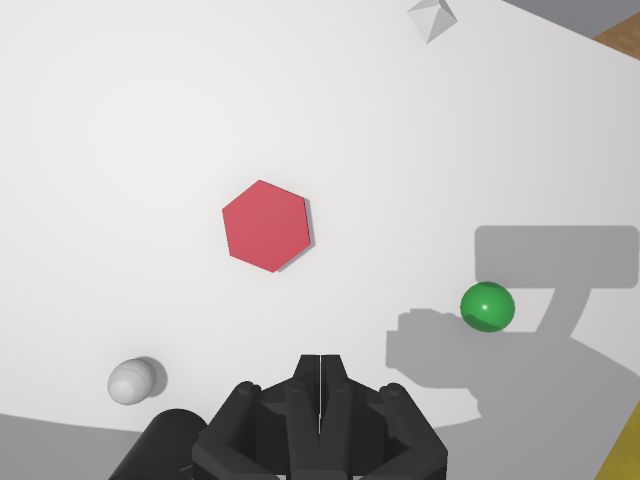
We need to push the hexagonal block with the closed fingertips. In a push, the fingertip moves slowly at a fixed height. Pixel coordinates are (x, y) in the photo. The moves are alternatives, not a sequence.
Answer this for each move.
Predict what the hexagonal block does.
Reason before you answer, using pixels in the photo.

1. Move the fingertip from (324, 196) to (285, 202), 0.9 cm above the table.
Center of mass: (267, 226)
Looking along the push, its line passes 1.9 cm right of the center of mass.
Pushing on the right turns it counterclockwise.
Answer: It slides, and turns counterclockwise by about 10° (seen from above).

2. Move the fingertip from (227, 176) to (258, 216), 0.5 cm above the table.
Center of mass: (267, 226)
The line of the push goes through the center of mass.
That leaves almost no lever to turn it.
Answer: It slides along with almost no turn.

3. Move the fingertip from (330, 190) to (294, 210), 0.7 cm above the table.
Center of mass: (267, 226)
The line of the push goes through the center of mass.
That leaves almost no lever to turn it.
Answer: It slides along with almost no turn.

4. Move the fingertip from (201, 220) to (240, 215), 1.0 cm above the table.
Center of mass: (267, 226)
Looking along the push, its line passes 1.3 cm left of the center of mass.
Pushing on the left turns it clockwise.
Answer: It slides, and turns clockwise by about 10° (seen from above).

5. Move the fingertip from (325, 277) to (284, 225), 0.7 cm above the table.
Center of mass: (267, 226)
Looking along the push, its line passes 1.3 cm right of the center of mass.
Pushing on the right turns it counterclockwise.
Answer: It slides, and turns counterclockwise by about 25° (seen from above).
